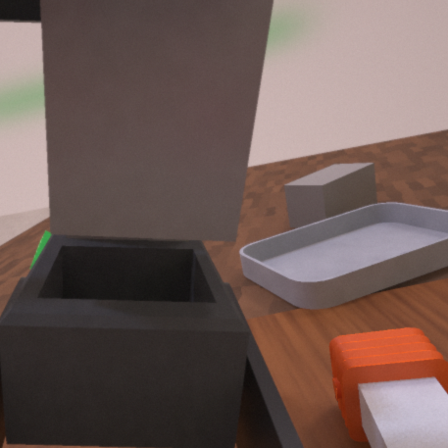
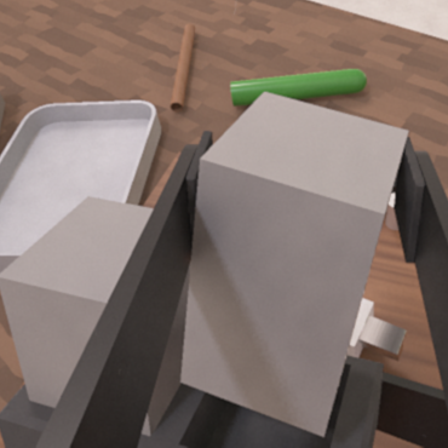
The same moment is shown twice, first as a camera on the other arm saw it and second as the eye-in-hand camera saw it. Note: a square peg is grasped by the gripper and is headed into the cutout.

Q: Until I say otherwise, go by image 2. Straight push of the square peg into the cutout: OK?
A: Not yet. Swing the square peg's tail end 7.6° left, pivoting on its tip. Shift the square peg 1.2 mm left and 3.3 mm towards the camera. Then push it straight in.
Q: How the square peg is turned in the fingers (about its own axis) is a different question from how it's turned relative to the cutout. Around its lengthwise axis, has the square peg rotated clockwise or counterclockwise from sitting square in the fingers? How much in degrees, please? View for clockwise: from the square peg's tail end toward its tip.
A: 15.4° clockwise
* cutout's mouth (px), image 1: (127, 269)
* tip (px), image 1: (142, 206)
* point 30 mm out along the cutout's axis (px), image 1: (130, 159)
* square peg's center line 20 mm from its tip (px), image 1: (146, 128)
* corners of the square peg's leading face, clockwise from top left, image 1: (73, 180), (209, 185), (235, 241), (50, 234)
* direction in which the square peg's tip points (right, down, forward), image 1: [-0.03, 0.89, 0.46]
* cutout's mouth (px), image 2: (271, 401)
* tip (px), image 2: (275, 351)
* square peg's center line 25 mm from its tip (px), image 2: (287, 289)
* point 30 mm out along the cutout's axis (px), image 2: (271, 329)
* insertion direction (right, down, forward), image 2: [-0.02, 0.90, 0.43]
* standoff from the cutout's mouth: 17.9 mm
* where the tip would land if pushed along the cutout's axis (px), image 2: (275, 392)
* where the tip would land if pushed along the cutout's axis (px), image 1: (139, 270)
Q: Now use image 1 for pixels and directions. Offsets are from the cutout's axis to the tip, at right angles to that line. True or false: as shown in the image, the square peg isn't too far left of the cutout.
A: True
